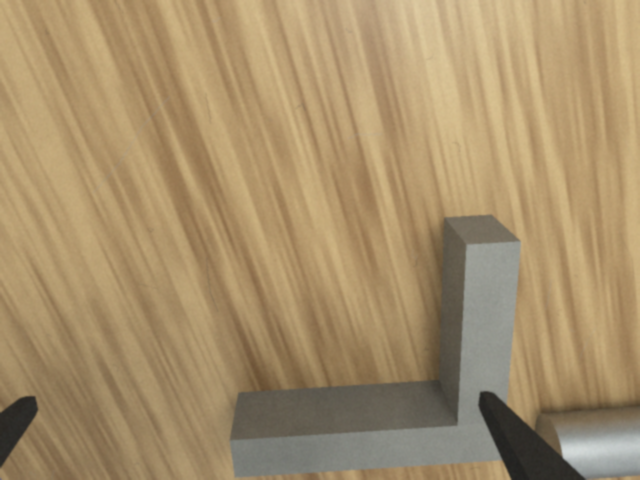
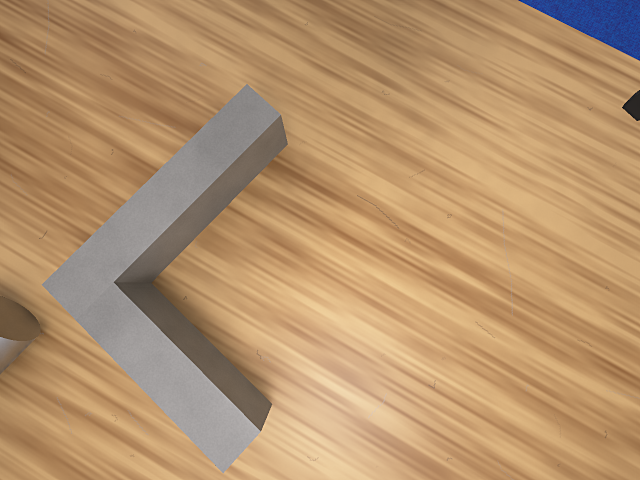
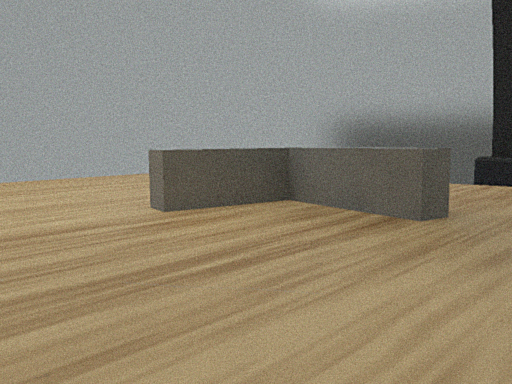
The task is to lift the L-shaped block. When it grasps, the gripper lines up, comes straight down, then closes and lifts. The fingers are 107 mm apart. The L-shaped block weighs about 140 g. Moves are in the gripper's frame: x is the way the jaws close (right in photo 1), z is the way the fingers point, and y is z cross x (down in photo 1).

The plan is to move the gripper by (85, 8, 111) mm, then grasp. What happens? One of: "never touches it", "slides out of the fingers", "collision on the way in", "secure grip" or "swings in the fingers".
secure grip

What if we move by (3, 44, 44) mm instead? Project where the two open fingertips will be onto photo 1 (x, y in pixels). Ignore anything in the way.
(128, 426) and (434, 423)

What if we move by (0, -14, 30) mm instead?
(78, 294) and (451, 293)

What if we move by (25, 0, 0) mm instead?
(143, 400) and (579, 396)

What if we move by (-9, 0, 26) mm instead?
(47, 345) and (421, 342)

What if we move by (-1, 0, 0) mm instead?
(31, 402) and (473, 398)

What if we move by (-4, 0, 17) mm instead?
(51, 361) and (444, 358)
